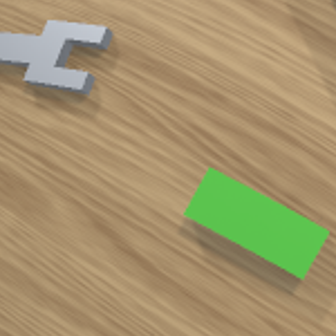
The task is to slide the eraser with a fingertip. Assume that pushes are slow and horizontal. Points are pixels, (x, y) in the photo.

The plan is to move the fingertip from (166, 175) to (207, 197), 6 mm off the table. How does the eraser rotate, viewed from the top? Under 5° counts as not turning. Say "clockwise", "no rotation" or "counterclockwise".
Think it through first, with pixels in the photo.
In the photo, it goes mostly right.
The center of mass is at (257, 223).
The push's line passes through the center of mass.
Pushing right, through the center of mass, slides it with almost no turn.
Answer: no rotation
